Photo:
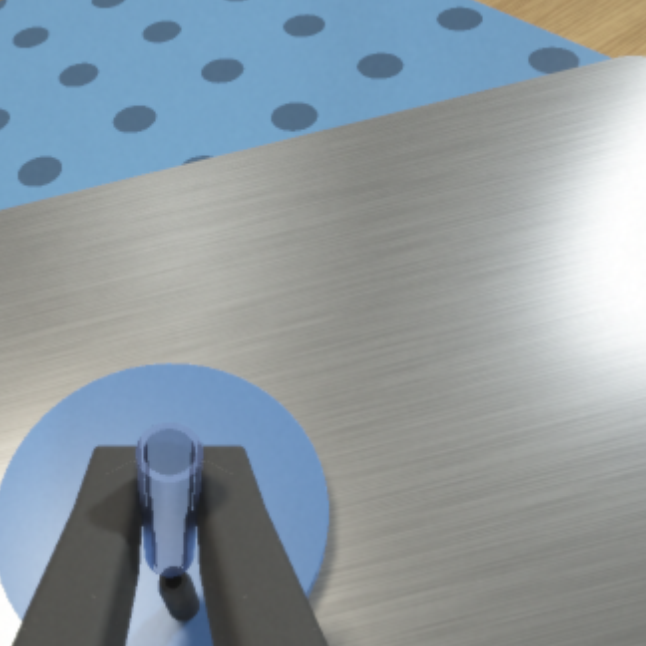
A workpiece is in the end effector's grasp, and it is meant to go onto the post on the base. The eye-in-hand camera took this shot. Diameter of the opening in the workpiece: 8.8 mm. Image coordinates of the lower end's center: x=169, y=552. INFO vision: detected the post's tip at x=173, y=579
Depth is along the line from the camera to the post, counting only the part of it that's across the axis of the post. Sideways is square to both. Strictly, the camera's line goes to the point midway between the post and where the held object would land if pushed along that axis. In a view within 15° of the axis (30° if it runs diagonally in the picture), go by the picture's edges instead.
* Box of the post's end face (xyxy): [159, 566, 187, 594]
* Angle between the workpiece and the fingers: 64.8 deg
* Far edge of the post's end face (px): x=167, y=567
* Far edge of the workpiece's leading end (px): x=160, y=530
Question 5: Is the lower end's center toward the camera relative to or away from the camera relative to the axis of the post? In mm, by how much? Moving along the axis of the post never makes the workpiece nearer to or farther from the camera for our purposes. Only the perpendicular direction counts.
Away, 4.0 mm
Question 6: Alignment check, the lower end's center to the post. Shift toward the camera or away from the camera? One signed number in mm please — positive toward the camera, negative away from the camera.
4.0
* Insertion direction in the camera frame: [0.14, 0.56, 0.82]
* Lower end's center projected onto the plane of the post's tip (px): x=173, y=561
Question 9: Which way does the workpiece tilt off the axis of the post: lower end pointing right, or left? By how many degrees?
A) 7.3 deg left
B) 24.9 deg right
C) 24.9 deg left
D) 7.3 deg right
A
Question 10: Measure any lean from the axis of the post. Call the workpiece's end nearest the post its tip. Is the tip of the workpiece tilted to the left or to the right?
The tip is tilted to the left.
